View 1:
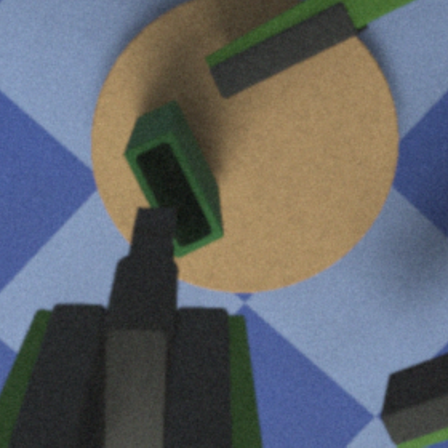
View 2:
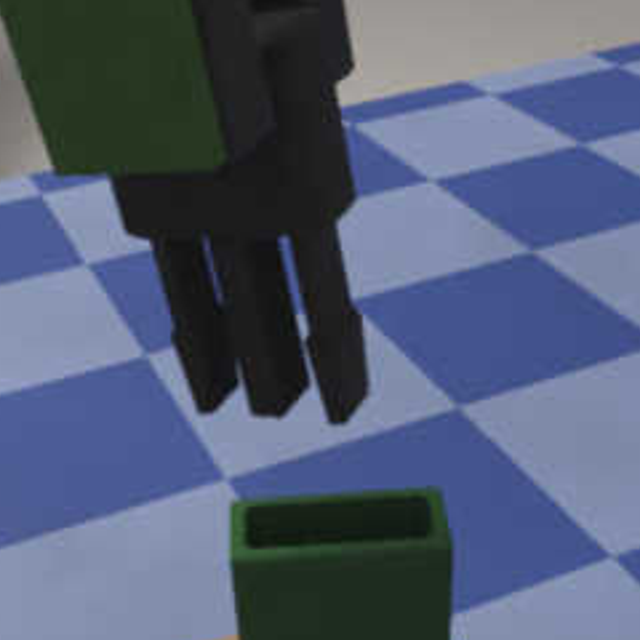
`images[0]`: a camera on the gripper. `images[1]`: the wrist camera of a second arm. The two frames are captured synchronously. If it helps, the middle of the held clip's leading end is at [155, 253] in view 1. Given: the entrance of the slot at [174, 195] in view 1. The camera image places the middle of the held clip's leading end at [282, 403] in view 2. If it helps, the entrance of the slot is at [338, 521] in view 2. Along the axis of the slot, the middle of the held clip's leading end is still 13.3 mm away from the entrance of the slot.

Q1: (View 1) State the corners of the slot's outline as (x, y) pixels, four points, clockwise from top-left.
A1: [133, 156], [168, 140], [214, 233], [180, 249]

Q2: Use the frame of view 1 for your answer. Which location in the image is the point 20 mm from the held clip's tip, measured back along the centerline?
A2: [147, 309]

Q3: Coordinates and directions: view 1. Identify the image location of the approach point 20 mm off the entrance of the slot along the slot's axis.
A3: [171, 223]

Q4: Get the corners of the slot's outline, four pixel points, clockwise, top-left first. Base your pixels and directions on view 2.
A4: [243, 506], [427, 494], [437, 537], [244, 549]

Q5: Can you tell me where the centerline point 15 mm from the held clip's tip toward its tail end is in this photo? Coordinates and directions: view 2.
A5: [255, 290]

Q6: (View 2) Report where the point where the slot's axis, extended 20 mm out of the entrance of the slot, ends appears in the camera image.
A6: [332, 383]

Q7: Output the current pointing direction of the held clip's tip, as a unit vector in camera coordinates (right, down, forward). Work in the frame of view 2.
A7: [0.21, 0.86, 0.47]

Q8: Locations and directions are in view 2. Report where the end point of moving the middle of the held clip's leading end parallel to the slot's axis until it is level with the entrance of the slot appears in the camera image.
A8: [288, 490]

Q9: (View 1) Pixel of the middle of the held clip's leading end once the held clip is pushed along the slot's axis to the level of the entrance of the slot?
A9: [157, 232]

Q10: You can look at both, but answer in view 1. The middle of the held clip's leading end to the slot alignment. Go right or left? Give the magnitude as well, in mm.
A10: 2.6 mm right

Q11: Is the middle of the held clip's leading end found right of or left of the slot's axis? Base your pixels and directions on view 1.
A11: left

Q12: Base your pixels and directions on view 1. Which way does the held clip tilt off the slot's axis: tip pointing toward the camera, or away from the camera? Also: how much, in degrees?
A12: 10 degrees toward

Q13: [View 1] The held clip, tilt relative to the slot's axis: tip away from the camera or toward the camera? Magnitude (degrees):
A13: 10 degrees toward

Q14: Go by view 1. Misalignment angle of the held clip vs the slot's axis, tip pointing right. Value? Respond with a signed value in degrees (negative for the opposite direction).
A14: 0

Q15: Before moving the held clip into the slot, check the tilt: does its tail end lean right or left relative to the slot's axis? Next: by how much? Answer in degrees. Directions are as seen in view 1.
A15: 0 degrees

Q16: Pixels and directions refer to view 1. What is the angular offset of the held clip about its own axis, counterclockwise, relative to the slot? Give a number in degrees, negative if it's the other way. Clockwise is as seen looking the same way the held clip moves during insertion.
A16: -28

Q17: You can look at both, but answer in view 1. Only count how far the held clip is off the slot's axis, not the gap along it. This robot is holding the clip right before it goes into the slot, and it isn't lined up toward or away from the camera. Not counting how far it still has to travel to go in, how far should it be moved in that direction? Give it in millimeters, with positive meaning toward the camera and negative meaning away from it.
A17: +8.4 mm

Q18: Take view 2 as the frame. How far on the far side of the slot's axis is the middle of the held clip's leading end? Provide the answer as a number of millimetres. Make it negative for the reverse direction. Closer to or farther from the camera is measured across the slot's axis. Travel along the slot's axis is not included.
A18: 6.6
